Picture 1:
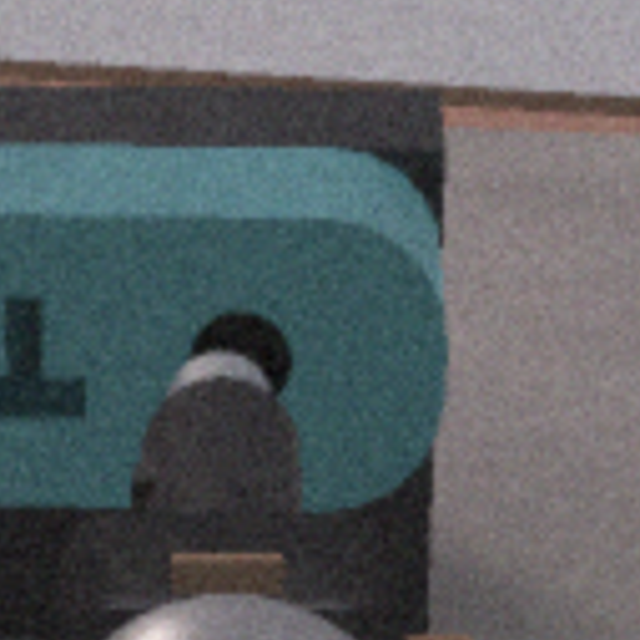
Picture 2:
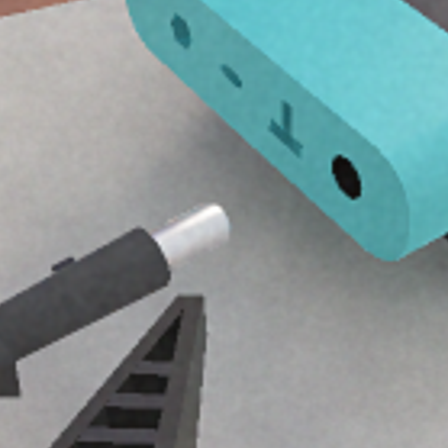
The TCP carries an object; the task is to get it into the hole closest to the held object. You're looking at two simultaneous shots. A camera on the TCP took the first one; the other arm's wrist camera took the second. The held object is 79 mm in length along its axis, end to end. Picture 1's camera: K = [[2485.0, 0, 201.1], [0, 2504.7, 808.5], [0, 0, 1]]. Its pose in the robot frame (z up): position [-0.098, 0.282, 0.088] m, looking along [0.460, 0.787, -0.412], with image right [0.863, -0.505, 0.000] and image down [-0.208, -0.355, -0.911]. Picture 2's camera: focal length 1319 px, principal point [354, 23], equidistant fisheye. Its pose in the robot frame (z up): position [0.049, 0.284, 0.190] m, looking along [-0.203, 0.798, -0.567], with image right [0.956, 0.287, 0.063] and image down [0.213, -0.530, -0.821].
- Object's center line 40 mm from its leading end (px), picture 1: [224, 585]
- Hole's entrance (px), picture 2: [346, 177]
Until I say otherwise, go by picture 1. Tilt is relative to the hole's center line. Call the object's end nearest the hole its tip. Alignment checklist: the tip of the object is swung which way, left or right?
left
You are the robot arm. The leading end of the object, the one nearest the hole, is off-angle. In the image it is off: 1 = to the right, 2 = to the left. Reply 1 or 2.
2
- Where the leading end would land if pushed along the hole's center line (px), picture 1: [241, 311]
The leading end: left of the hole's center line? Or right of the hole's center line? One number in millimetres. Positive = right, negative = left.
+0.1
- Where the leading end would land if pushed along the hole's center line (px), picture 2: [348, 159]
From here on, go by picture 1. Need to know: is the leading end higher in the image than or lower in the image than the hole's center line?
Higher
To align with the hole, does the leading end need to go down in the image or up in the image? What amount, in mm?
Down, 4.2 mm
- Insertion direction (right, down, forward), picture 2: [0.78, -0.32, 0.54]
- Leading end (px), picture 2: [218, 220]
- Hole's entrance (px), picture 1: [240, 362]
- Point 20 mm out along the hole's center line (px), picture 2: [254, 221]
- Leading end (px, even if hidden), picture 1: [219, 400]
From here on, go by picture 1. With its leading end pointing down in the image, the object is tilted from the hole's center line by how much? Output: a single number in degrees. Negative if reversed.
+0.2
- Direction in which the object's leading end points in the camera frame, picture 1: [0.00, -0.41, 0.91]
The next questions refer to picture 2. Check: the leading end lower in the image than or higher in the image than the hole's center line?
Higher
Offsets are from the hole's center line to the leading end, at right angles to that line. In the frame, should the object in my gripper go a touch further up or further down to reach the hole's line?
down
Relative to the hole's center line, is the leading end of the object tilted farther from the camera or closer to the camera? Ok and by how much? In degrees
Farther, 2.8°
